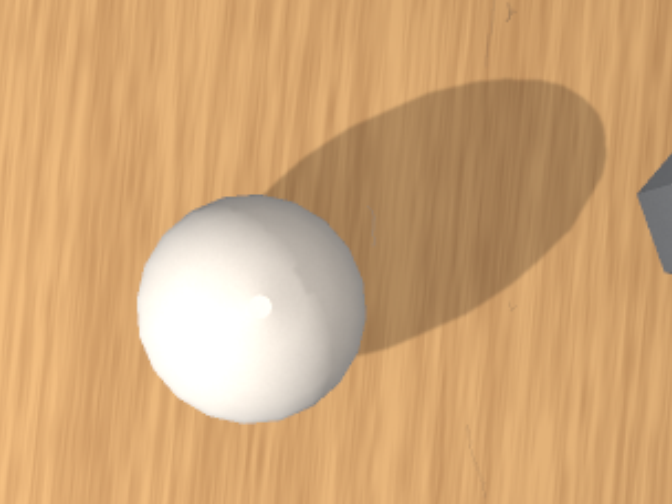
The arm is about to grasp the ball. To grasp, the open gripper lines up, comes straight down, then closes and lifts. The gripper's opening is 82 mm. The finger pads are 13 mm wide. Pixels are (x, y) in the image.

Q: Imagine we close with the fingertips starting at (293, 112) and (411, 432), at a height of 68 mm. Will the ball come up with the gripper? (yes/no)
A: no
